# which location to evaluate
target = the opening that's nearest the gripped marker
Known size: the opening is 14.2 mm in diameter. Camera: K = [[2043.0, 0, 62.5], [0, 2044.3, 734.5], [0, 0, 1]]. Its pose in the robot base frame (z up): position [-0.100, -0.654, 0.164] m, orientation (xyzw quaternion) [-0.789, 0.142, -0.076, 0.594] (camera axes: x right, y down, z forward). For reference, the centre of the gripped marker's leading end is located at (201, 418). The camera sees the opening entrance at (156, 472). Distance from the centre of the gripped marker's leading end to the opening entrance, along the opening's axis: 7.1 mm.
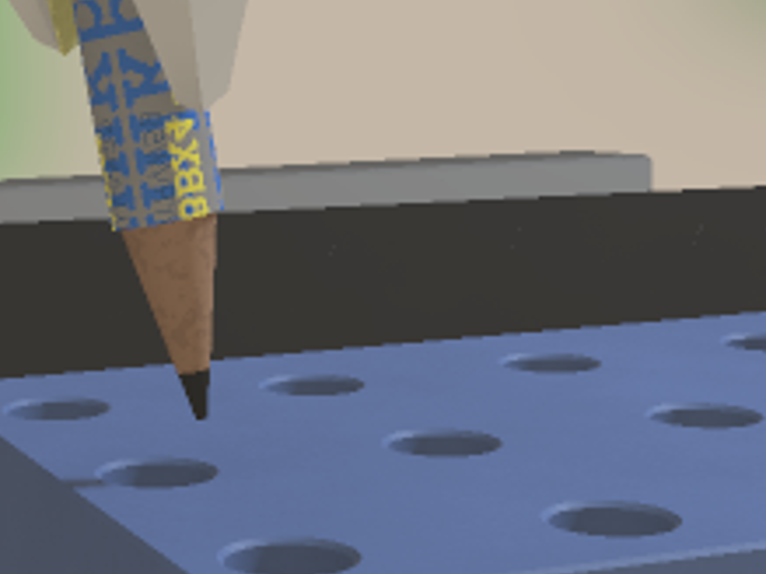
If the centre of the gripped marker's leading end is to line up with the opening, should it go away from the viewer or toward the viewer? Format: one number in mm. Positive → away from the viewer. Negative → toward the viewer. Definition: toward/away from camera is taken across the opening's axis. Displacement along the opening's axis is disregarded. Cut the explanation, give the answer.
1.9
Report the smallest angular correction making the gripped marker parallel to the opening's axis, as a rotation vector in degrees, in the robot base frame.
[7, 8, 1]
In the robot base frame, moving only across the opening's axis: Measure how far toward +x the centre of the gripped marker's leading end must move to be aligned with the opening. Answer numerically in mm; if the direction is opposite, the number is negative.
-4.5
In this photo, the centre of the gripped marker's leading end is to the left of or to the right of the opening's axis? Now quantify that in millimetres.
Right, 5.6 mm
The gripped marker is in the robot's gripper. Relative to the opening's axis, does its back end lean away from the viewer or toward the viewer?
Away
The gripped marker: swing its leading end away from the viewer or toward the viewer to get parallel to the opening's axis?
Away
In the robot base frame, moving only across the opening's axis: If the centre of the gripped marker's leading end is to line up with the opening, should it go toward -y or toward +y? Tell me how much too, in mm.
+y, 3.8 mm
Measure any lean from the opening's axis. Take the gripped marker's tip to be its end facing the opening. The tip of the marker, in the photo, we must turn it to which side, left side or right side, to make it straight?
left
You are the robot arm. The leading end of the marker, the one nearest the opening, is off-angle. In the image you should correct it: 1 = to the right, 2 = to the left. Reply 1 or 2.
2
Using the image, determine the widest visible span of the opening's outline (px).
113 px
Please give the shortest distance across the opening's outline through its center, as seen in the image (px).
28 px
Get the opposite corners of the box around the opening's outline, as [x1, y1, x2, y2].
[99, 458, 213, 486]
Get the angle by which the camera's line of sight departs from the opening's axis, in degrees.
76°
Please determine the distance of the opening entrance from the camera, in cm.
25.7 cm
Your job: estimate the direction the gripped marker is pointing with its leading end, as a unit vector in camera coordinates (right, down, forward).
[0.19, 0.94, 0.29]
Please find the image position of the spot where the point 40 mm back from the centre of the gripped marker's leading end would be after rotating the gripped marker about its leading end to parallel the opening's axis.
(203, 75)
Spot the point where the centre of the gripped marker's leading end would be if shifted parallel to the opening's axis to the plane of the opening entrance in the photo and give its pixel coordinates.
(201, 475)
